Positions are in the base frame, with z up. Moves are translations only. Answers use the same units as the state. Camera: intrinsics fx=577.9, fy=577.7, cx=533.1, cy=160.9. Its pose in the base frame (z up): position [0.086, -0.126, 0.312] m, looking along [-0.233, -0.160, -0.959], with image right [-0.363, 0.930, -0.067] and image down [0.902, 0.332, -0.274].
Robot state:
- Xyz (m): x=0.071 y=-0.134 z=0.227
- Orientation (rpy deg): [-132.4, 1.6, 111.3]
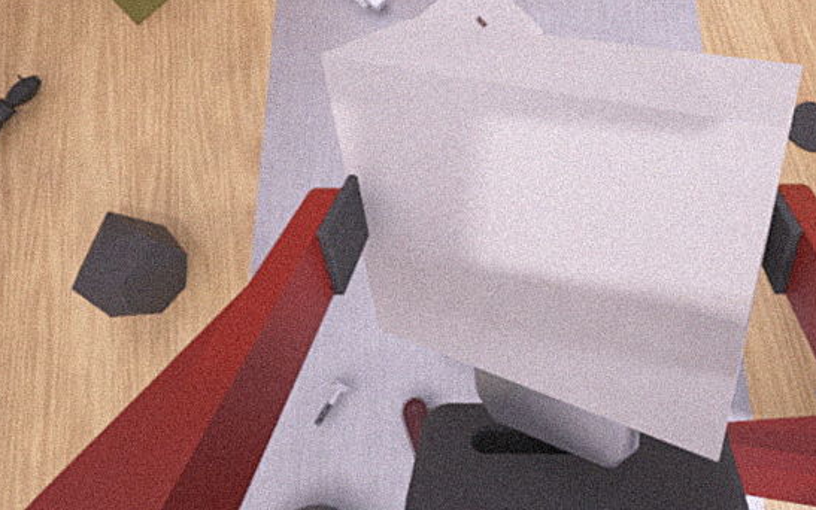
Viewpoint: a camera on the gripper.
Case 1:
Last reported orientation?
[-132.4, 1.6, 111.3]

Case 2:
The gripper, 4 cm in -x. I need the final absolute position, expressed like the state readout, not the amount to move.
x=0.031 y=-0.134 z=0.227

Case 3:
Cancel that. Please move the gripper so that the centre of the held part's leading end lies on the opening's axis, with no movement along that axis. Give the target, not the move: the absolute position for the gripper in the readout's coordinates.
x=0.069 y=-0.135 z=0.225
